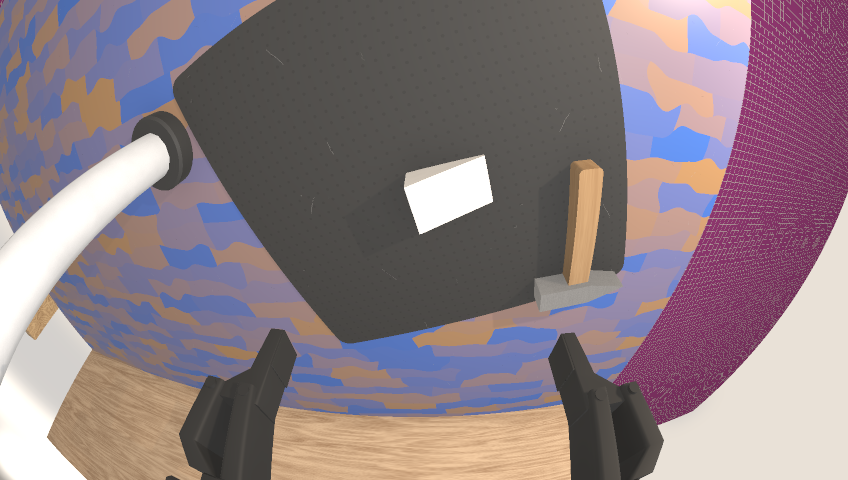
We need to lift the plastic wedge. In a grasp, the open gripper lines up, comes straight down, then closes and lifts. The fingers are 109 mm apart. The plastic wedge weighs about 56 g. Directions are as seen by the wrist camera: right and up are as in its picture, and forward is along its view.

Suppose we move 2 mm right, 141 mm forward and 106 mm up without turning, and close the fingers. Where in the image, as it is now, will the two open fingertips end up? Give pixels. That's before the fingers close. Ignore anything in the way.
[362, 166] and [489, 168]

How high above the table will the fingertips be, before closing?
18 mm

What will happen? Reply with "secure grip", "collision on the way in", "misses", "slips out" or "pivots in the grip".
slips out
